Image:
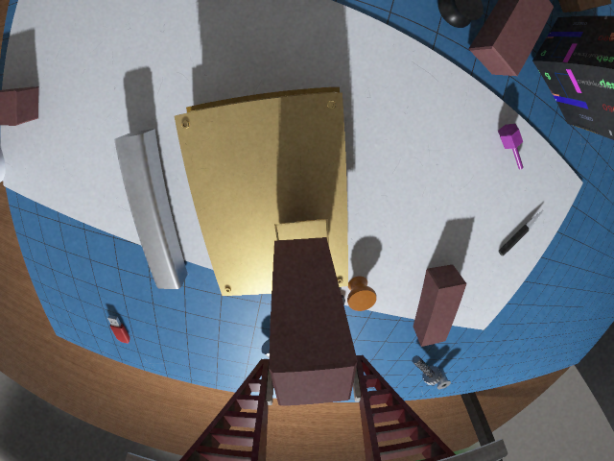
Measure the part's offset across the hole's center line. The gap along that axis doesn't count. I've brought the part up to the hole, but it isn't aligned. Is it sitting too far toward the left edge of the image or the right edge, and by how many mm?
The left edge, 1.5 mm
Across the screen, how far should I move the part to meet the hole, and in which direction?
1.5 mm to the right
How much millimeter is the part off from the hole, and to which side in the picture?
1.5 mm to the left
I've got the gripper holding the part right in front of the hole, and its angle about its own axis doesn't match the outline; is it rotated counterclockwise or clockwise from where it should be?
It's rotated 2.8° clockwise from where it should be.
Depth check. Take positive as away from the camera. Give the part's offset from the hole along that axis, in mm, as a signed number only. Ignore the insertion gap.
+3.1
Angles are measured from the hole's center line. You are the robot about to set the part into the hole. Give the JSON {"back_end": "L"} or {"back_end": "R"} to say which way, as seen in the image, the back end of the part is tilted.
{"back_end": "R"}
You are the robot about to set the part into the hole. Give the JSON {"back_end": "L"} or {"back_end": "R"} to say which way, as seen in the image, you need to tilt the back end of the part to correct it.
{"back_end": "L"}
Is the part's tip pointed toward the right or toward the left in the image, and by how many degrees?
Toward the left, 1.6°
